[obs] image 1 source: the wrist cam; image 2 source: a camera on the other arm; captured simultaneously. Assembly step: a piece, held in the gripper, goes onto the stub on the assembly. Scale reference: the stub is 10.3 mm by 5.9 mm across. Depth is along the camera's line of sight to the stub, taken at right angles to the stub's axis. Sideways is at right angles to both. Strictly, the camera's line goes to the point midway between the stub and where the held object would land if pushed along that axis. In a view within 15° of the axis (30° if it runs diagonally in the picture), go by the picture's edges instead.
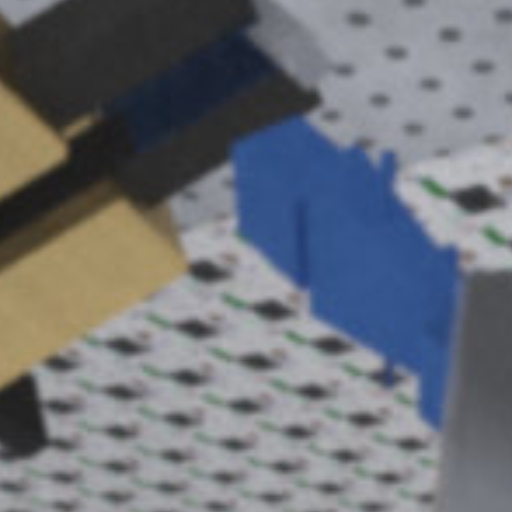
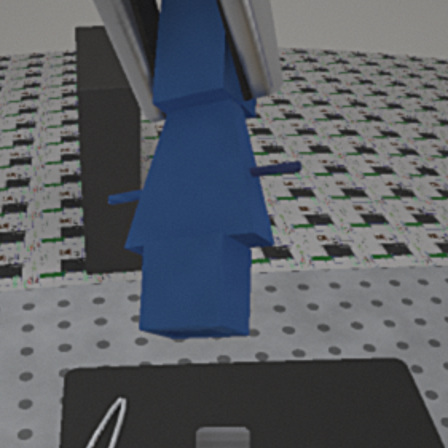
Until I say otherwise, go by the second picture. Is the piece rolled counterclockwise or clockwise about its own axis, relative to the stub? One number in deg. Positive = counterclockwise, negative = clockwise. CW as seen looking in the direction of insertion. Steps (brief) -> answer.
Across its leading end, its midline runs from [155, 335] to [235, 331]
Matched to the stub, that would run from [147, 331] to [240, 335]
So it's rolled about 28° clockwise
So: -28
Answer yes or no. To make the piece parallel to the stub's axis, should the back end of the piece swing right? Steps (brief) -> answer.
Leading end at [194, 333]
50 mm back along its center line: [206, 79]
If it were straight, that would be at [194, 74]
The difference has a component of 12.0 px right
At about 5.22 px/mm, that's 12.0 / 5.22 = 2.3 mm
Its back end leans asin(2.3 / 50) = 3° that way, so its leading end points left
So: no
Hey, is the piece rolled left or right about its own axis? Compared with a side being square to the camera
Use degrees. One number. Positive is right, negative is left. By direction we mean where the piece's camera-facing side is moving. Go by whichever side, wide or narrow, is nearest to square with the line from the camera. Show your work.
Across its leading end, its midline runs from [155, 335] to [235, 331]
Square to the camera, that would run from [147, 331] to [240, 335]
So it's rolled about 31° left
So: -31
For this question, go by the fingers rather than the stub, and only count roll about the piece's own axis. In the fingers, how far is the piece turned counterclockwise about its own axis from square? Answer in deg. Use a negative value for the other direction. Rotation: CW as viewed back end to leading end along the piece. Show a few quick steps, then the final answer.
Across its leading end, its midline runs from [155, 335] to [235, 331]
Square in the fingers, that would run from [154, 334] to [236, 331]
So it's rolled about 2° clockwise
So: -2
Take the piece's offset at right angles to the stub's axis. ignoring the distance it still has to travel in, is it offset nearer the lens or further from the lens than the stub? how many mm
nearer the lens, 16.8 mm
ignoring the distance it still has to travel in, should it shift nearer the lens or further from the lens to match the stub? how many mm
further from the lens, 16.8 mm
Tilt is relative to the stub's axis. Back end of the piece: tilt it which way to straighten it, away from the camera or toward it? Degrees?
Toward the camera, 3°
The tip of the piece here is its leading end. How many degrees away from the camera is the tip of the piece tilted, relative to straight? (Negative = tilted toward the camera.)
-3°
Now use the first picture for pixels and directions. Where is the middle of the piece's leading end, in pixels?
[268, 173]
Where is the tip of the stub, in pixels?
[309, 61]
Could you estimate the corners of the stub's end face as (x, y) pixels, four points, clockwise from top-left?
[286, 53], [308, 34], [332, 68], [311, 87]
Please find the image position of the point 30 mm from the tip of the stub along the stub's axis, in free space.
[419, 156]
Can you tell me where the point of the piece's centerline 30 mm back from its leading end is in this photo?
[396, 288]
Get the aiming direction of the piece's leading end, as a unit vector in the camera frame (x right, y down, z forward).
[-0.66, -0.45, 0.60]
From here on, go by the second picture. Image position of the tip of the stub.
[222, 427]
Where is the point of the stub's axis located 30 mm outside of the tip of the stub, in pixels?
[221, 278]
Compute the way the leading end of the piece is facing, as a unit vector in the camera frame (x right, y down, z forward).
[-0.04, 1.00, -0.06]
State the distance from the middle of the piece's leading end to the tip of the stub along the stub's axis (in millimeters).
17.2 mm
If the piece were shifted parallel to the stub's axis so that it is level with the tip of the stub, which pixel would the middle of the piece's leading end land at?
[194, 431]
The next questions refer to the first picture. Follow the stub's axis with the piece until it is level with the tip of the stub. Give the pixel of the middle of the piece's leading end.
[212, 116]
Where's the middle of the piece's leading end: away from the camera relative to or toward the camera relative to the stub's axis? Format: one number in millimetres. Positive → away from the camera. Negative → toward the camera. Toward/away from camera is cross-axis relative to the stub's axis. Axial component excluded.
-6.6
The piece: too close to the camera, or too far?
Too close
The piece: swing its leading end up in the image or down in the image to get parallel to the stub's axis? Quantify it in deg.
up, 2°
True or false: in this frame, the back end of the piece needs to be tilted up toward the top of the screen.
False
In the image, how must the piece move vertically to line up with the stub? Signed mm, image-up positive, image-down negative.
+16.3 mm
